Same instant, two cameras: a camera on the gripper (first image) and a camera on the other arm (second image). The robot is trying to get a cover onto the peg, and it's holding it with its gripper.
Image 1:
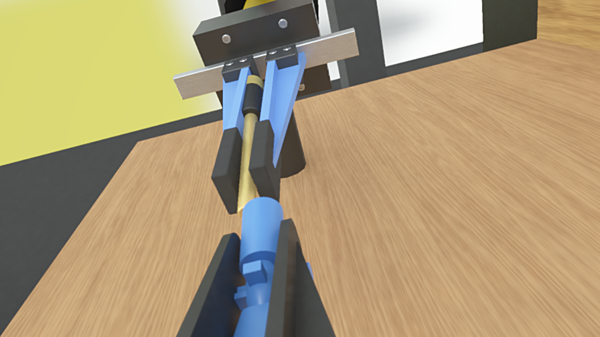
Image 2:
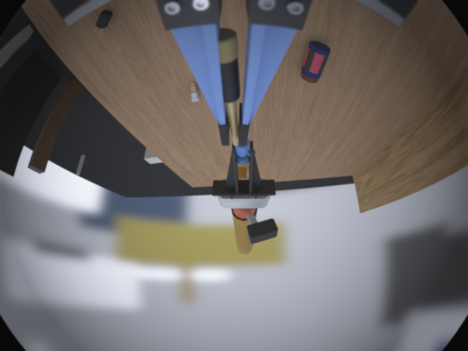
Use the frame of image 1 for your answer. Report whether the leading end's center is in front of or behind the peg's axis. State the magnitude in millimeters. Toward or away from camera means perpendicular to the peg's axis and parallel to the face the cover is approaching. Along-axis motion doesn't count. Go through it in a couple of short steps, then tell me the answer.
Image 1: leading end at x=262, y=212, peg at x=246, y=213
Image 2: leading end at x=241, y=141, peg at x=236, y=142
Let g be the gap along the axis, d the offset away from image 1's camera, and s the offset to the right in image 1
s ≈ 5.3 mm
In image 1 it looks -0.5 mm out along the axis: 0.65 g + 0.76 d - 0.02 s = -0.5
In image 2 it looks -0.4 mm out along the axis: 0.39 g - 0.9 d - 0.2 s = -0.4
Solving: g = 0.2 mm, d = -0.7 mm
So: In front, 0.7 mm
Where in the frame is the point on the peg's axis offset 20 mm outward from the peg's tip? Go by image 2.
x=237, y=150
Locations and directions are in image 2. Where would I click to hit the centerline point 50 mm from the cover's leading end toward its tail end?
x=242, y=158
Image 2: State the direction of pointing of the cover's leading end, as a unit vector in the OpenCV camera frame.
[-0.07, -0.21, -0.98]
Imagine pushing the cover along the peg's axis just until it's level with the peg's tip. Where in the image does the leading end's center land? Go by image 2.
x=241, y=141
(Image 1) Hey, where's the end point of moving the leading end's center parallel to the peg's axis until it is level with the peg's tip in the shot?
x=262, y=212
